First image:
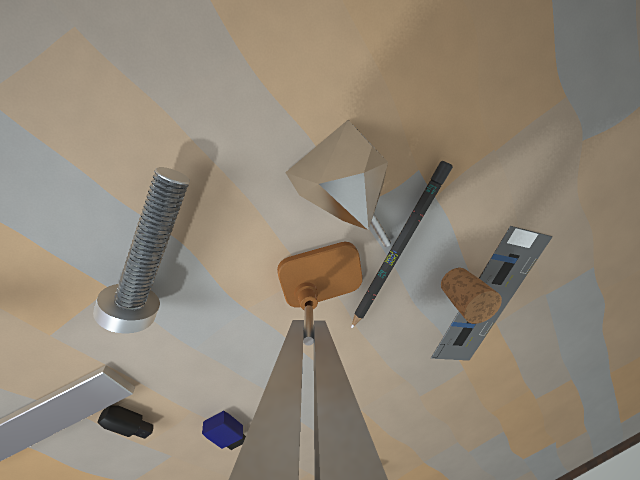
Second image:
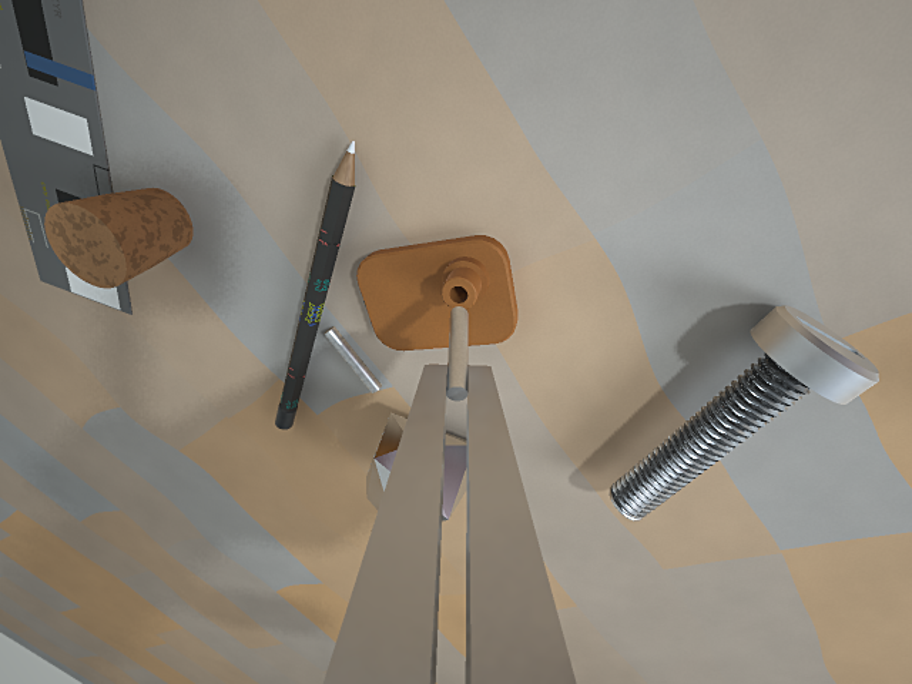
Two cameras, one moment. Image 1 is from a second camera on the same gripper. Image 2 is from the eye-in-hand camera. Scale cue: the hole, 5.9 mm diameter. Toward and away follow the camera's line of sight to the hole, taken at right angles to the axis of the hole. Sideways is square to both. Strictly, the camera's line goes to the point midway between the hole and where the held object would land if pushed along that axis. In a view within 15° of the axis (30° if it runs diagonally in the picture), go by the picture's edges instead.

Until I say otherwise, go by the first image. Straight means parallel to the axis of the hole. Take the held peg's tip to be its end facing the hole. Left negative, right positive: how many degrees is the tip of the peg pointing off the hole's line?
8°
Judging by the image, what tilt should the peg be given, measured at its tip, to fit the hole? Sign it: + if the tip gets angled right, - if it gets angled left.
-8°
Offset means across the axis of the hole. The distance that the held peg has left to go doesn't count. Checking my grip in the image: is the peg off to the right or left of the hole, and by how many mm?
Left, 1.1 mm
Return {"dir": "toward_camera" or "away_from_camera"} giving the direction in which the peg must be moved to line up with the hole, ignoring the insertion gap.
{"dir": "away_from_camera"}
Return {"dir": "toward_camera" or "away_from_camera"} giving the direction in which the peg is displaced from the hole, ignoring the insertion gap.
{"dir": "toward_camera"}
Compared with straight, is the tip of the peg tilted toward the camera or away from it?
The tip is tilted 13° away from the camera.
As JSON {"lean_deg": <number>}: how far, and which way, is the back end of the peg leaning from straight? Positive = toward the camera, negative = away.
{"lean_deg": 13}
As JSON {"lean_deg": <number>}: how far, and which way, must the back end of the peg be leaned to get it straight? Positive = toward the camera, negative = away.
{"lean_deg": -13}
